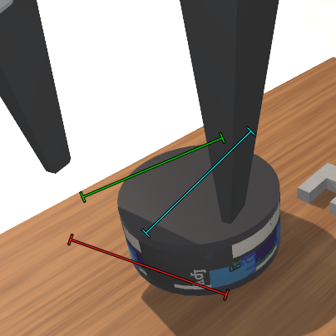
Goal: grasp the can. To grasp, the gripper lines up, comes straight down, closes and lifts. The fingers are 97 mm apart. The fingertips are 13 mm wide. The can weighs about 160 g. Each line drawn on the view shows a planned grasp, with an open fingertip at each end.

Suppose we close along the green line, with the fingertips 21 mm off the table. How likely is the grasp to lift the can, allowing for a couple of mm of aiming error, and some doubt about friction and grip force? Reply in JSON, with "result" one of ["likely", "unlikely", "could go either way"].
{"result": "unlikely"}
